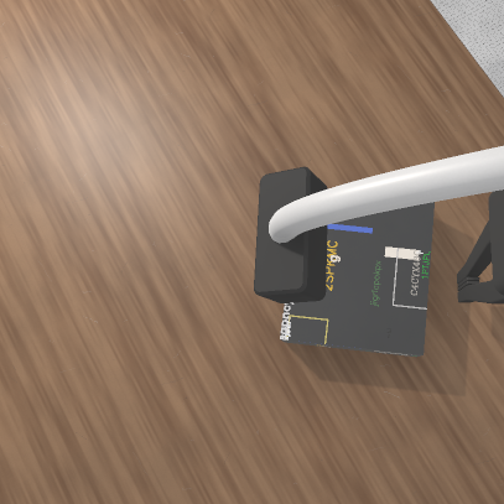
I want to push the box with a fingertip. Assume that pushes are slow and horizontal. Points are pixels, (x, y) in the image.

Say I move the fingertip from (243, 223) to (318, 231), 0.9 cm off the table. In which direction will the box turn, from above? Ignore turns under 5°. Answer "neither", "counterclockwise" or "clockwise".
clockwise
